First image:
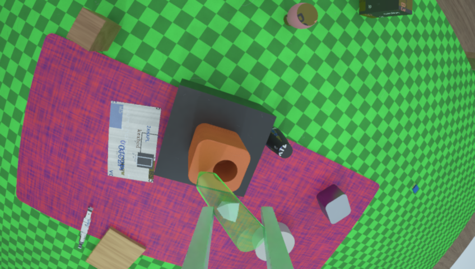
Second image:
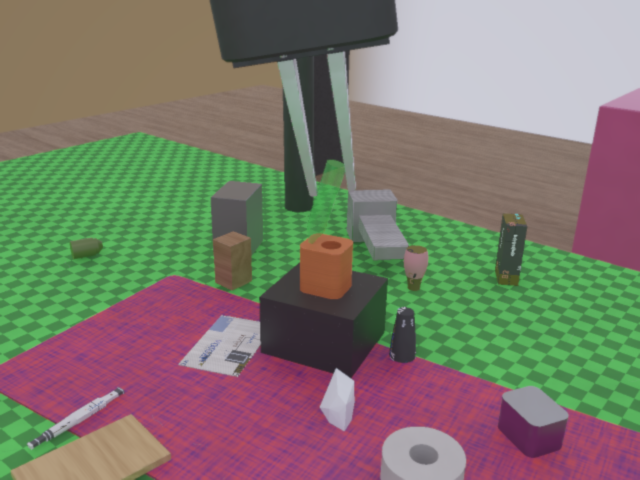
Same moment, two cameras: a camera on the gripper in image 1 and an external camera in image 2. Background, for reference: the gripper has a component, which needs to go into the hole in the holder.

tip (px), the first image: (201,173)
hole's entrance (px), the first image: (225,171)
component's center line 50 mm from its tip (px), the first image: (231,213)
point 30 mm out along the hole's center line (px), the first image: (232,193)
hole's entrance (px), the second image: (331,245)
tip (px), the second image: (310,242)
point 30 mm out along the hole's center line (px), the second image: (332,211)
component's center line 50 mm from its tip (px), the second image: (328,189)
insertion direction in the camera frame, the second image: [-0.02, 0.92, 0.40]
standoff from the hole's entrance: 1 mm
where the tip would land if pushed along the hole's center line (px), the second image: (310,244)
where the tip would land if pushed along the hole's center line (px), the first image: (200,173)
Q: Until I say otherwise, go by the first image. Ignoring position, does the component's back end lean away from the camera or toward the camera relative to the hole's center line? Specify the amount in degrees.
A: away, 3 deg
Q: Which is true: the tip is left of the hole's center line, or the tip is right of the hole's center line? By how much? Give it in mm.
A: left, 17 mm
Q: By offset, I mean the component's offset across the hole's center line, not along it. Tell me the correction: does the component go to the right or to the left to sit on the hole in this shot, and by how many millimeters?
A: To the right, 17 millimeters
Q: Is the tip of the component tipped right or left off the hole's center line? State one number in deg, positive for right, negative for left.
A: -16
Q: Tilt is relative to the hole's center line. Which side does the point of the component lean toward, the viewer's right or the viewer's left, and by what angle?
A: The viewer's left, 16°
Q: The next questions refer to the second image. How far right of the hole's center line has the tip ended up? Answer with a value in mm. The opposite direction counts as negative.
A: -17
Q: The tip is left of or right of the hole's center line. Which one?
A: left
